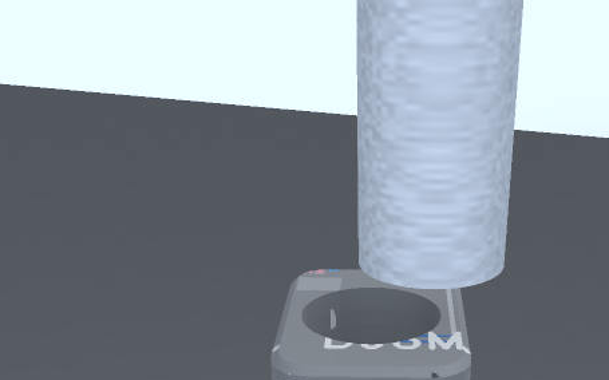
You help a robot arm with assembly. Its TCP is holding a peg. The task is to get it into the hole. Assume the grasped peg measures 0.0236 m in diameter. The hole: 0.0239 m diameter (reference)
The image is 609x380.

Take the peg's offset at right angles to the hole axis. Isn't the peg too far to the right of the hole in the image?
Yes

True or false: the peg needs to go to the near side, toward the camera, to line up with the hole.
False

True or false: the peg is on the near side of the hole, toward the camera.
True
